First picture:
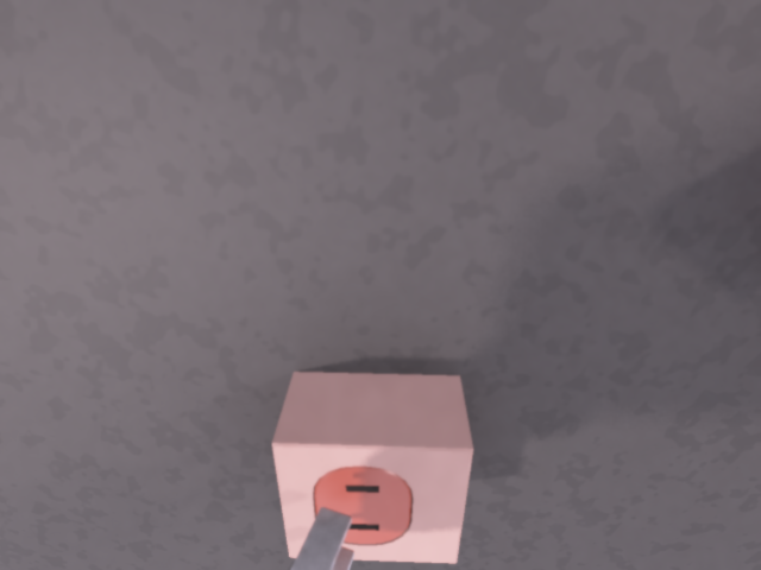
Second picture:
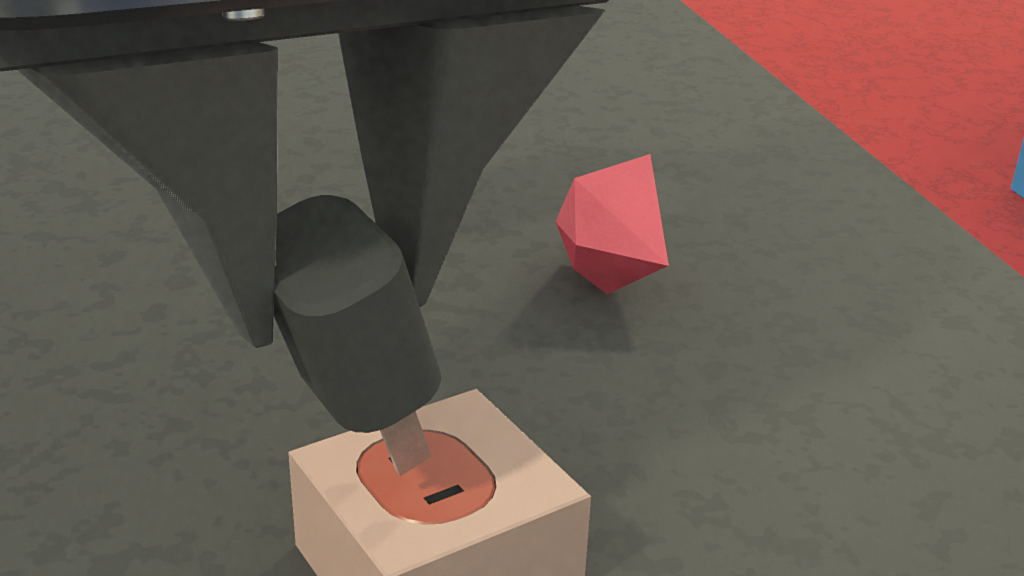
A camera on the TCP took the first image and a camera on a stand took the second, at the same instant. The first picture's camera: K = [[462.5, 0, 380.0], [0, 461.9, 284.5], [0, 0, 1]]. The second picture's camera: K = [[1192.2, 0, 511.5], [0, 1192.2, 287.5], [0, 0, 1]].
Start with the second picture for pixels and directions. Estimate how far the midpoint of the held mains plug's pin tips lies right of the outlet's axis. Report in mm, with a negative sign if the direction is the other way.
-5.0
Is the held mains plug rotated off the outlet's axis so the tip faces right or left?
Right
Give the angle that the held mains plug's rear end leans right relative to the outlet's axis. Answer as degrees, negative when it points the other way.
-13.1
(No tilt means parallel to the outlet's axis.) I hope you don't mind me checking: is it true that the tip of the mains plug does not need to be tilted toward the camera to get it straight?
No
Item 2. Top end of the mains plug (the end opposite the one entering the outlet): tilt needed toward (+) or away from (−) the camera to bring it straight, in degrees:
-12.7°
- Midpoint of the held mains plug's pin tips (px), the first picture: (339, 530)
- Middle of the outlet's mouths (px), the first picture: (362, 508)
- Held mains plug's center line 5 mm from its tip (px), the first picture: (328, 554)
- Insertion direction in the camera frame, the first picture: [0.03, -0.48, 0.88]
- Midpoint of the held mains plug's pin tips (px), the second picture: (396, 443)
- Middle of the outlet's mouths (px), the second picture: (425, 474)
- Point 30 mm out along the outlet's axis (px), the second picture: (424, 327)
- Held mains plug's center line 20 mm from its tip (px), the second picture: (365, 364)
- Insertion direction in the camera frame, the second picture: [-0.03, 0.87, 0.49]
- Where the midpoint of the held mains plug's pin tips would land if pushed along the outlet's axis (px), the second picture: (397, 474)
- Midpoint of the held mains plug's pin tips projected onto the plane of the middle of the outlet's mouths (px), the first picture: (342, 500)
